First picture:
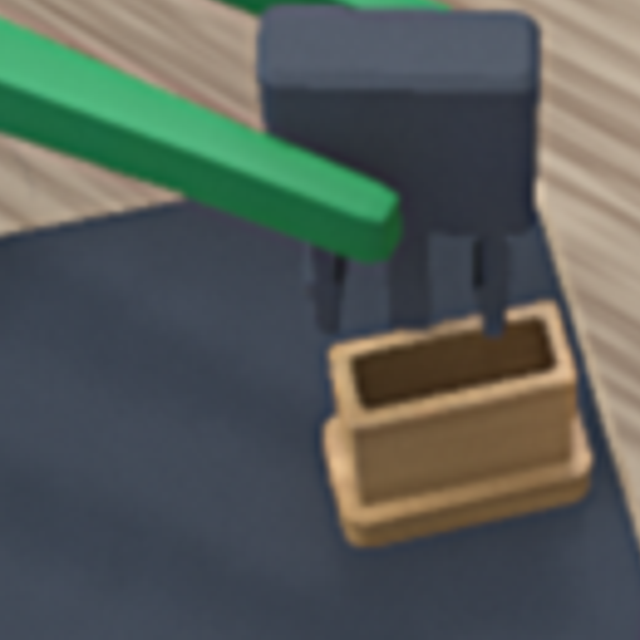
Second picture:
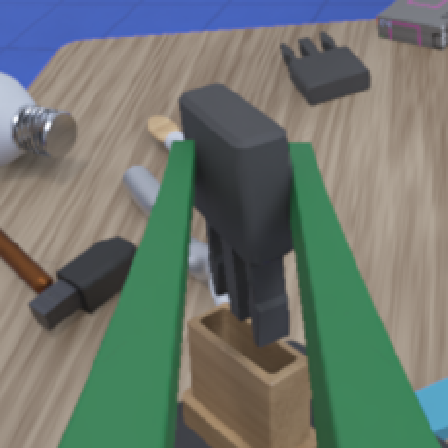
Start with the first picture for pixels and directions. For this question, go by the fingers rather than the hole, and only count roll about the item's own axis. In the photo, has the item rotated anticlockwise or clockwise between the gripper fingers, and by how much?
It has rotated 25.8° anticlockwise between the fingers.
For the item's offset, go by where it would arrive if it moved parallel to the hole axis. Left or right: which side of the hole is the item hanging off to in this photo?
left
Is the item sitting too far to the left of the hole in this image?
Yes
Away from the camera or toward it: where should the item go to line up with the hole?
Toward it
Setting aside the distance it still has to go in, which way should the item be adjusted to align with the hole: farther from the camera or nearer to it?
Nearer
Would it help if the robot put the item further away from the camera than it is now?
No
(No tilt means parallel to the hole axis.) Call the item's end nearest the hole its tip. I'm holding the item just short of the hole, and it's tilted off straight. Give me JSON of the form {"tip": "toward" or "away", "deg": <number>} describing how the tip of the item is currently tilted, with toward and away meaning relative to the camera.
{"tip": "toward", "deg": 3.7}
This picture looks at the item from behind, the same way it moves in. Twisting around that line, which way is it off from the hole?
Clockwise.
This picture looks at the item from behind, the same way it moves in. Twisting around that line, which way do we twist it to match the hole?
Counterclockwise.
